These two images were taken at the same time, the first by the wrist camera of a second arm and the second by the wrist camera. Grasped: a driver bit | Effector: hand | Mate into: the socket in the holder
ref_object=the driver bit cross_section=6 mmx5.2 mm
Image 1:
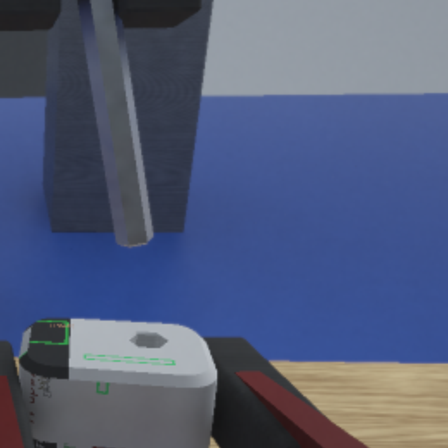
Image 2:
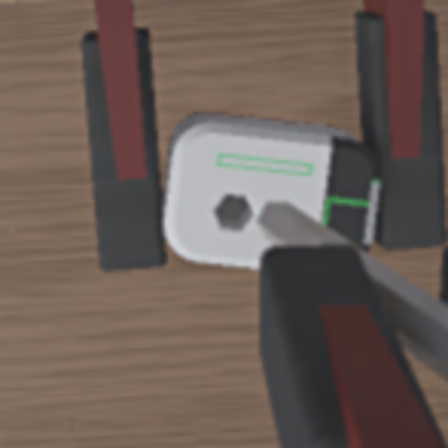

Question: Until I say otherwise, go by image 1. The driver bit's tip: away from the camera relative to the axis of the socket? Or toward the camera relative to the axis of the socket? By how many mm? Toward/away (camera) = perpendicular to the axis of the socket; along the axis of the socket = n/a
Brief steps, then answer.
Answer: Image 1: tip at [135, 241], socket at [147, 339]
Image 2: tip at [275, 219], socket at [234, 212]
Let g be the gap along the axis, d the offset away from image 1's camera, and s the offset to the right in image 1
s ≈ -3.1 mm
In image 1 it looks 15.6 mm out along the axis: 0.9 g + 0.43 d + 0.01 s = 15.6
In image 2 it looks 3.1 mm out along the axis: 0.22 g + 0.78 d - 0.59 s = 3.1
Solving: g = 19.2 mm, d = -3.8 mm
So: toward, 3.8 mm
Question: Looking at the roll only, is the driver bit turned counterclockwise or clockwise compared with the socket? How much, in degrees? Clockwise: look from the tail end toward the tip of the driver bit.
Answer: counterclockwise, 8°
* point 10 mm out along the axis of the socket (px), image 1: [151, 286]
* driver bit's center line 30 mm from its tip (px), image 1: [106, 55]
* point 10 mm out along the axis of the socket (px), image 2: [241, 226]
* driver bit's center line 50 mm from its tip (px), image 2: [440, 338]
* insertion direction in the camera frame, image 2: [-0.01, -0.08, 1.00]
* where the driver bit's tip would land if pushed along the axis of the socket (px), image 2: [260, 193]
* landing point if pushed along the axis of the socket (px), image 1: [128, 347]
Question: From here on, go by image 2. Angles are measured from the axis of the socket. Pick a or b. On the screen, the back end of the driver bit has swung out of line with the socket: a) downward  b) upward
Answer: a
